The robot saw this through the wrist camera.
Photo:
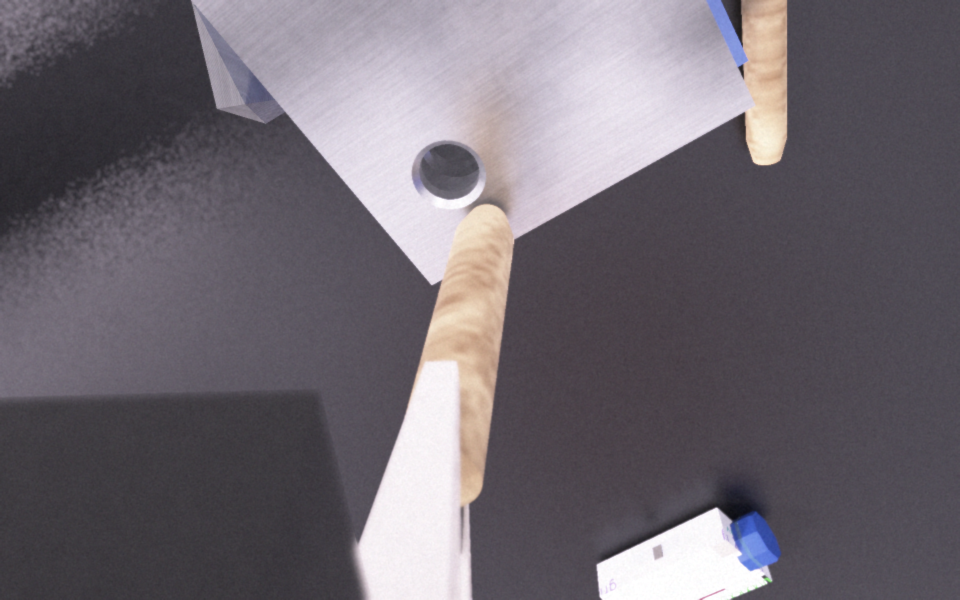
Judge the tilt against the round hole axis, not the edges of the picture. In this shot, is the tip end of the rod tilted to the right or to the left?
It's tilted to the right.
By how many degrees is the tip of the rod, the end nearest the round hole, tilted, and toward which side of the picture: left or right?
3° to the right
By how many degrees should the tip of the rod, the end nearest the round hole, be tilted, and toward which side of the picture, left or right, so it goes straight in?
3° to the left
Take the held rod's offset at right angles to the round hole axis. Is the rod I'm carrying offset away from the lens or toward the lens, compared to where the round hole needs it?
It's offset away from the lens.
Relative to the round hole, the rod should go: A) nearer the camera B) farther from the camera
A
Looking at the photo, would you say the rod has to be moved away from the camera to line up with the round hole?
No
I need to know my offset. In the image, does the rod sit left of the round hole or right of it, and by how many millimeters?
Right of it, 9.5 mm
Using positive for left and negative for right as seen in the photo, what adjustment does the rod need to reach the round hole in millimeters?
+9.5 mm
